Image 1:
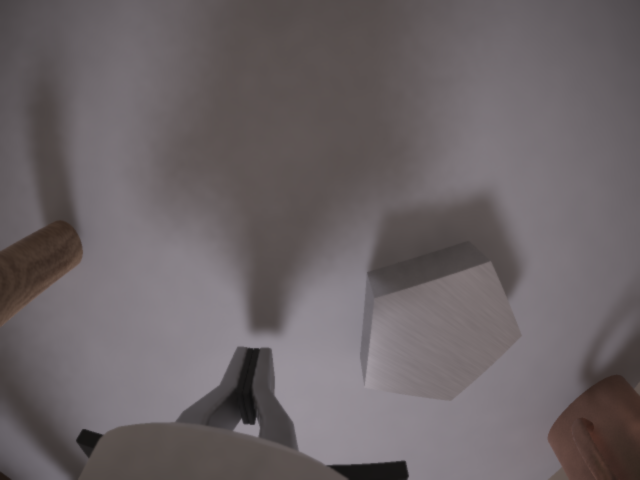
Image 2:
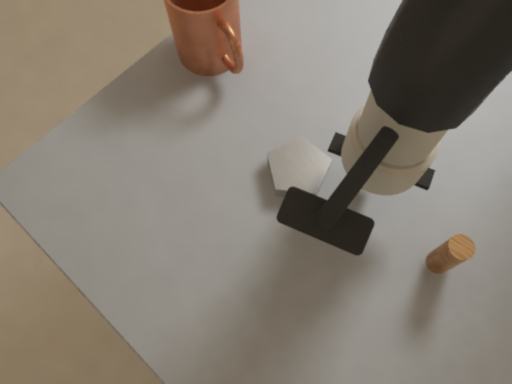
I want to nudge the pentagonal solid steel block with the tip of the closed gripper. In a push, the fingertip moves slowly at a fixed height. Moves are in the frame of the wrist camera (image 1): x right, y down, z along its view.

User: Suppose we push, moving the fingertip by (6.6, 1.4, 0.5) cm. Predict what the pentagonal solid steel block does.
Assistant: It slides, and turns counterclockwise by about 35° (seen from above).
